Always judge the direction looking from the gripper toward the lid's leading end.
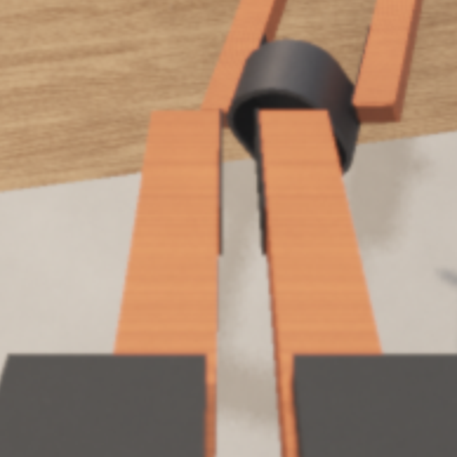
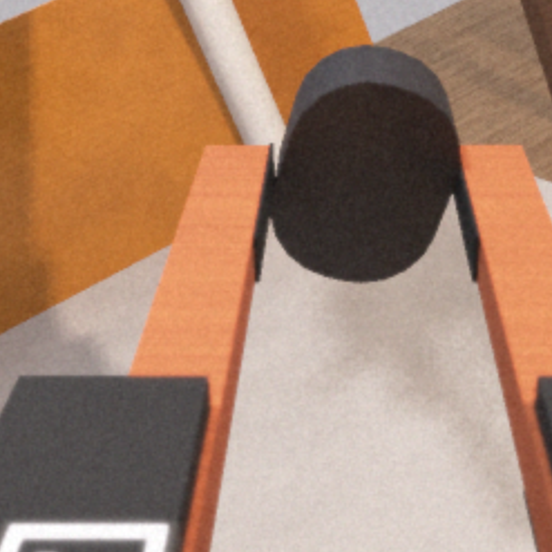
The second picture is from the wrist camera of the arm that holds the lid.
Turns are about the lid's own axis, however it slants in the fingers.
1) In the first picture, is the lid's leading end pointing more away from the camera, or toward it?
Toward
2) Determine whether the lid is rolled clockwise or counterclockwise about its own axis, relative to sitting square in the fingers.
Clockwise
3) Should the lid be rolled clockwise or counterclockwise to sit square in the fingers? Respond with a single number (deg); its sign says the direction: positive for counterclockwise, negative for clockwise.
17.0
